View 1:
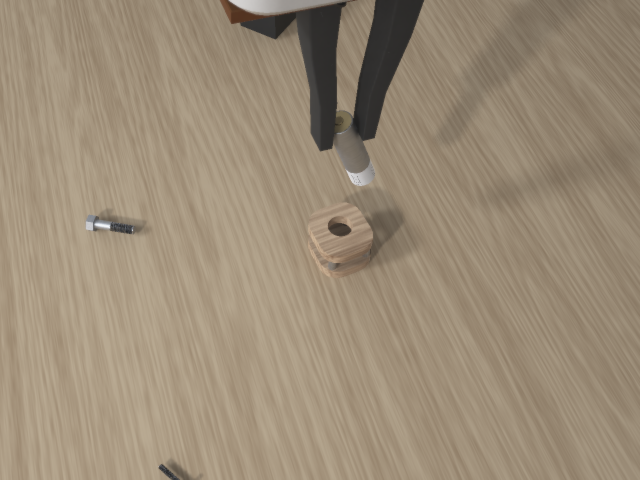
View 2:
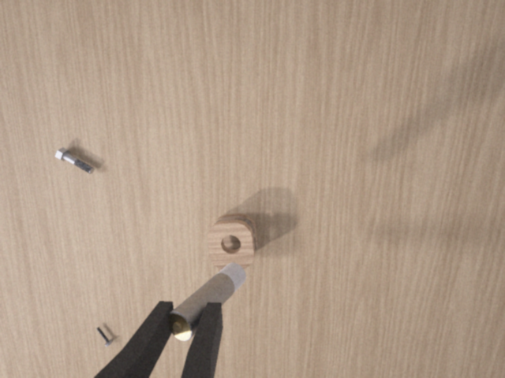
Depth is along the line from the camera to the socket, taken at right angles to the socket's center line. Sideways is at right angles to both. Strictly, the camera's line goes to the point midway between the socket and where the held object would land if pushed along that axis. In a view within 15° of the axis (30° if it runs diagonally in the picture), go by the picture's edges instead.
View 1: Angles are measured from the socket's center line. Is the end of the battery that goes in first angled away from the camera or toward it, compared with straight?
away

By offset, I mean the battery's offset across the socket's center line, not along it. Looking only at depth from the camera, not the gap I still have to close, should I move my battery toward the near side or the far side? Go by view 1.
Toward the near side.

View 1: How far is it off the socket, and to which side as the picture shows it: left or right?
9.8 mm to the right

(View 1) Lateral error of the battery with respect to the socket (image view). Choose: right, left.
Right

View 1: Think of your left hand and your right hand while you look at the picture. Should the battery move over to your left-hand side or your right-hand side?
It should move over to the left-hand side.

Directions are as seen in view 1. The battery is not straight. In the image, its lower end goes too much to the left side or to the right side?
right

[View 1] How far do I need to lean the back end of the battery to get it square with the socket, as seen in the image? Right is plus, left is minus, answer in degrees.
17°

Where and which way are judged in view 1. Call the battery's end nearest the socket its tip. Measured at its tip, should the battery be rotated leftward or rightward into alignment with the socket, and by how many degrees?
Leftward, 17°
